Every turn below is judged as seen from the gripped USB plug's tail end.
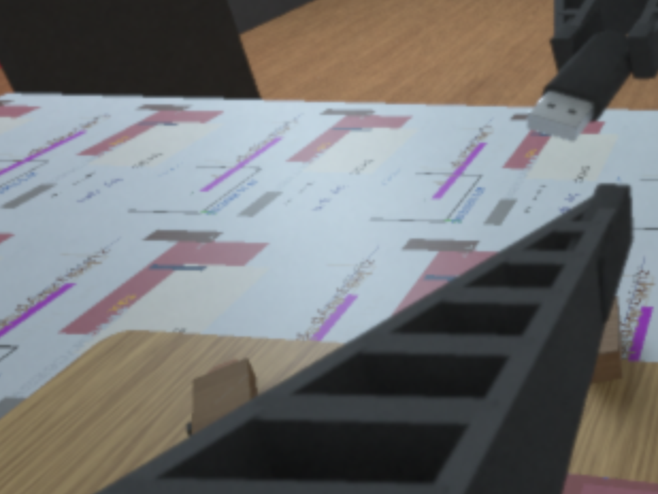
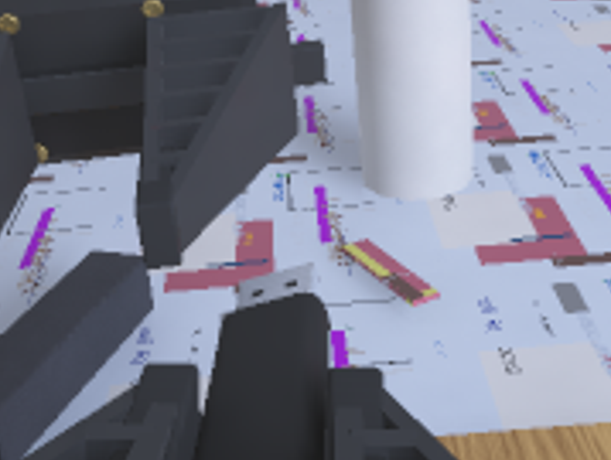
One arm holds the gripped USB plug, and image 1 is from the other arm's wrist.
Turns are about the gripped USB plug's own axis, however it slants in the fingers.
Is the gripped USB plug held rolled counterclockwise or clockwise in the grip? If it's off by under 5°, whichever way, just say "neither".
counterclockwise
